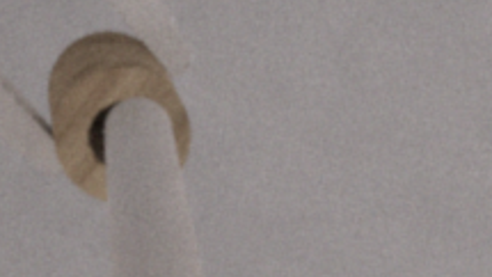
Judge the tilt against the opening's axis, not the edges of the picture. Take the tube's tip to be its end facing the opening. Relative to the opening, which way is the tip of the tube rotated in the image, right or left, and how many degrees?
Right, 4 degrees

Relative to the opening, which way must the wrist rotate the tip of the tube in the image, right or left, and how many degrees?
Left, 4 degrees

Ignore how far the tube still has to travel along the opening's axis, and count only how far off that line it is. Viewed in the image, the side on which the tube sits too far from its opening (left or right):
Right

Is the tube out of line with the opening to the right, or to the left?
right
